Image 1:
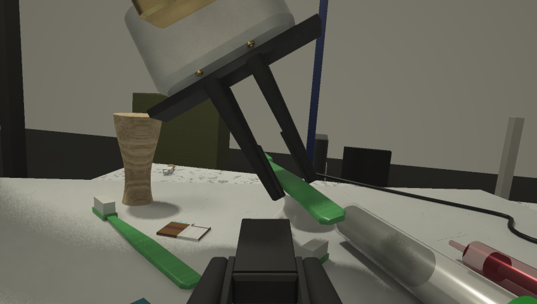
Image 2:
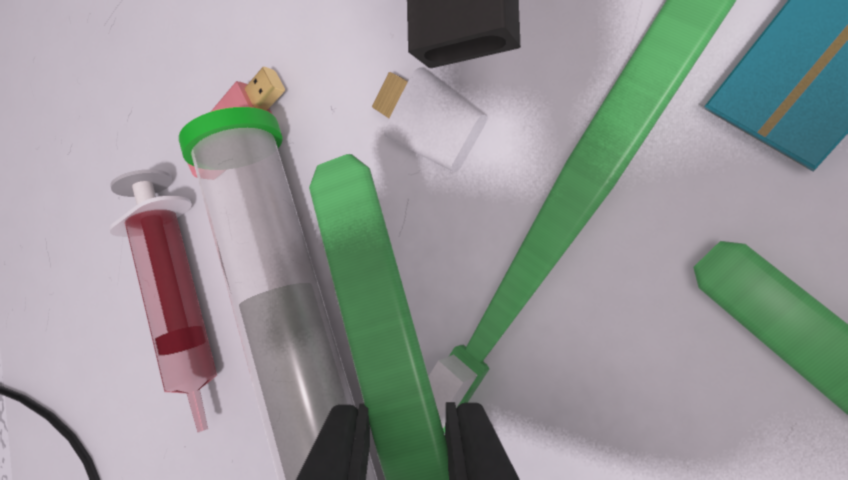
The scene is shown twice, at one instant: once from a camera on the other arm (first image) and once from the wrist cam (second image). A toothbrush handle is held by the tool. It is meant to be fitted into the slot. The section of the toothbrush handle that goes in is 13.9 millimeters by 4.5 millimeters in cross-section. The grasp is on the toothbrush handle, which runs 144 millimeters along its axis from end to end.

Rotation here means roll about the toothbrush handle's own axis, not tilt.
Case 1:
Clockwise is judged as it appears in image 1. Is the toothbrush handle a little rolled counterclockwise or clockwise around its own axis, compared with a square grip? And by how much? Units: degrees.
clockwise, 17 degrees

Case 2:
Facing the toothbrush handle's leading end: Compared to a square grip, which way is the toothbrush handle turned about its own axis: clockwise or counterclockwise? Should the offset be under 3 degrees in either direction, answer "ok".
clockwise
